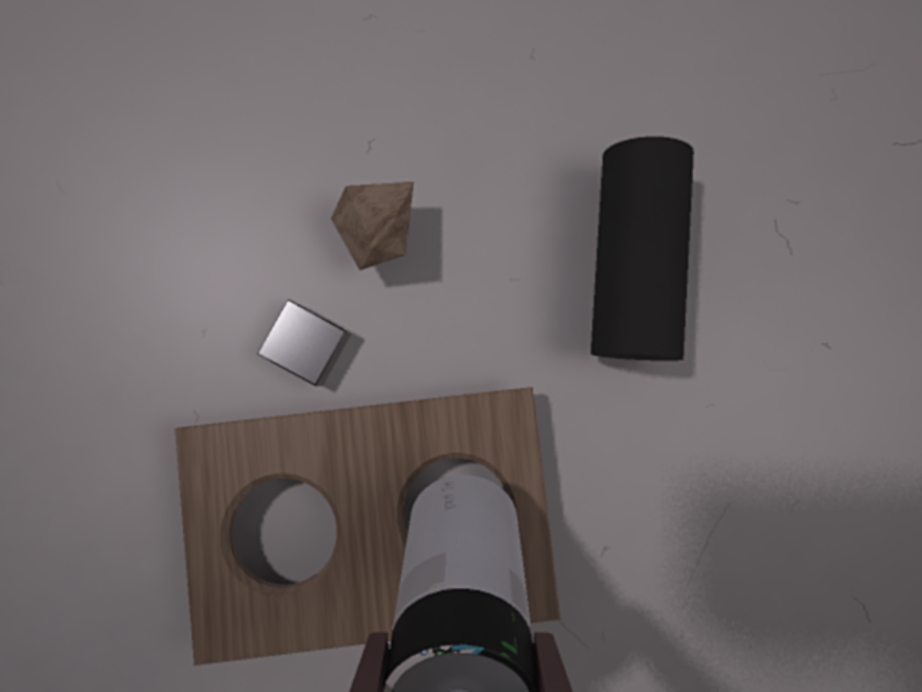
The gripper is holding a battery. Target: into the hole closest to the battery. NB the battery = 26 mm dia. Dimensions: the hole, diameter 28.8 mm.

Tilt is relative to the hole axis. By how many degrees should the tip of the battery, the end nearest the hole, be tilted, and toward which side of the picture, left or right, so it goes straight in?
2° to the left

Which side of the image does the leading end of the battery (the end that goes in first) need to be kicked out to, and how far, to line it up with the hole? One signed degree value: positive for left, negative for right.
2°

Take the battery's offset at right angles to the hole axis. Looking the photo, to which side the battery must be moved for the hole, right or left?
Left

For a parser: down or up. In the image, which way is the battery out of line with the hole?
up

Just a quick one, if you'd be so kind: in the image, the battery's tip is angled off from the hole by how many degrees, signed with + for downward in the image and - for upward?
-23°

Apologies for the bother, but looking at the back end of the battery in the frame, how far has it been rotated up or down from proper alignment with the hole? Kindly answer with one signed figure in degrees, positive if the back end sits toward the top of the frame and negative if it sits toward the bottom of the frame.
-23°

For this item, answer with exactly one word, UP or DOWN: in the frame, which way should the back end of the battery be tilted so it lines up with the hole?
UP
